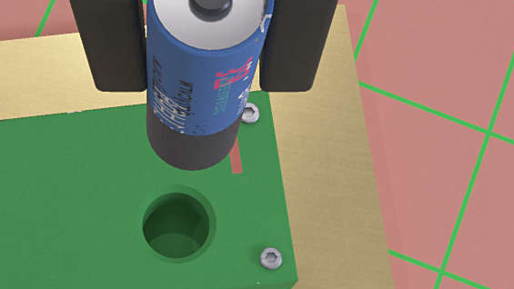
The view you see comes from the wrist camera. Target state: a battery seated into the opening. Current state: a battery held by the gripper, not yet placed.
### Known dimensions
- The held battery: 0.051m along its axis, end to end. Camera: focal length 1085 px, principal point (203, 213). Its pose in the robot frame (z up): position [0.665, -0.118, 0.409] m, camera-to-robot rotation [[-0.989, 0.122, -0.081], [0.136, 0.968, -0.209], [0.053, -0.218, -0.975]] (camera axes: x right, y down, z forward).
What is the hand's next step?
It's lined up and straight, so push it straight in.
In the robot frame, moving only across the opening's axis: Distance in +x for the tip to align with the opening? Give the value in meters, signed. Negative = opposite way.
0.0004
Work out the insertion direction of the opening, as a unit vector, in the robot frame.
[0.00, 0.00, -1.00]
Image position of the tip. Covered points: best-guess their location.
(191, 127)
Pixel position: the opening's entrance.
(176, 223)
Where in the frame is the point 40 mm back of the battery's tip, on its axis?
(205, 29)
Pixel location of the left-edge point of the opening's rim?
(142, 223)
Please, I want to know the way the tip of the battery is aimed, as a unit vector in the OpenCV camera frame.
[-0.05, 0.22, 0.97]
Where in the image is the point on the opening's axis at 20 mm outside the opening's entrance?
(178, 203)
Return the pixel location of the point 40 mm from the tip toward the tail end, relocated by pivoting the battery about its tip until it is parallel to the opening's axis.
(206, 29)
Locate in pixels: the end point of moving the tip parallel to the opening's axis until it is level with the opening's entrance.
(177, 224)
